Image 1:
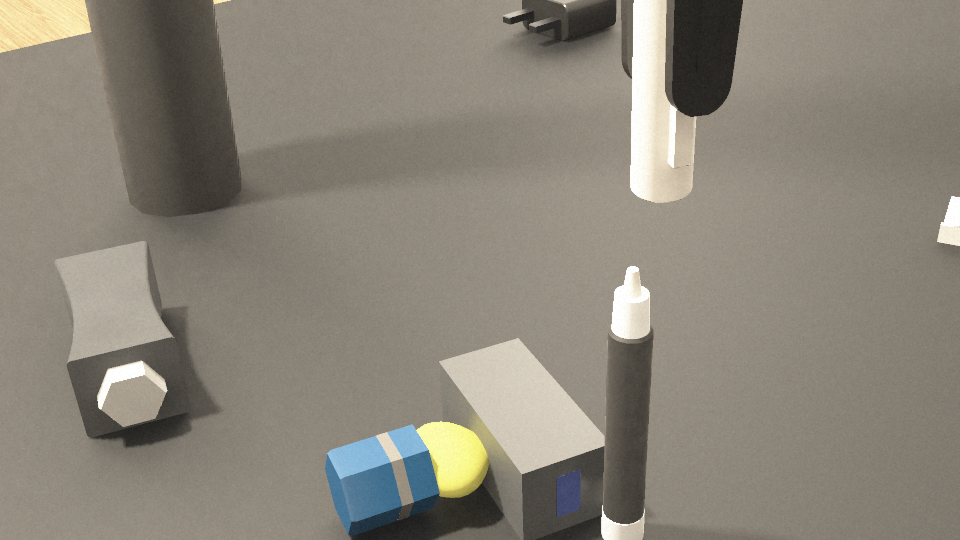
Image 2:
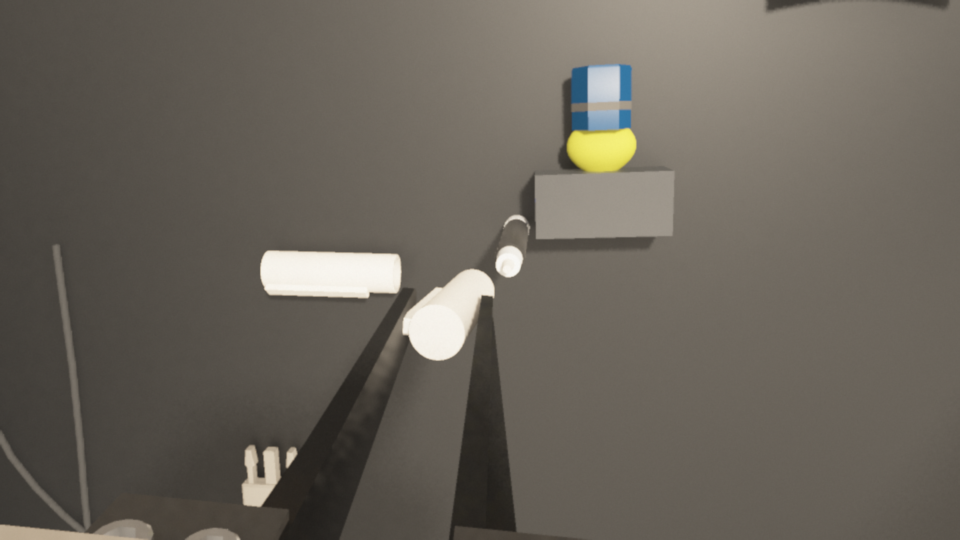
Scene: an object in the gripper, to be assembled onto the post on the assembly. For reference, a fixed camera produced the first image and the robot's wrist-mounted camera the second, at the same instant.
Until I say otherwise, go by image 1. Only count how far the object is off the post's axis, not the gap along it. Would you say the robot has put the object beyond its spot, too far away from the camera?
No
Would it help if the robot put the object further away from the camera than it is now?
Yes
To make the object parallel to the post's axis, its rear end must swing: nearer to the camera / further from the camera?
further
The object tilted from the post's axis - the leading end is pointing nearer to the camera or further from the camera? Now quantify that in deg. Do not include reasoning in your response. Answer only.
5° further
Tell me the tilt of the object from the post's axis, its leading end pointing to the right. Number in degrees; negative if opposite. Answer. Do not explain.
1
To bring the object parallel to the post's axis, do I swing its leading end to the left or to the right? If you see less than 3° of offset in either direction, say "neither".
neither
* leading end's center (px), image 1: (661, 187)
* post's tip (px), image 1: (633, 269)
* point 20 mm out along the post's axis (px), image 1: (636, 185)
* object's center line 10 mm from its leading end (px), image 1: (662, 142)
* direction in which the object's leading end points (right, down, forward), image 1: [0.07, 0.81, 0.59]
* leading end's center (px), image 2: (472, 290)
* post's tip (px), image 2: (507, 269)
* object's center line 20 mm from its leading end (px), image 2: (458, 307)
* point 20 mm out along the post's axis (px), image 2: (503, 285)
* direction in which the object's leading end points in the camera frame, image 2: [0.17, -0.18, 0.97]
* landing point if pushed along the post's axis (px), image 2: (480, 271)
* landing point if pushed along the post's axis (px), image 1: (655, 286)
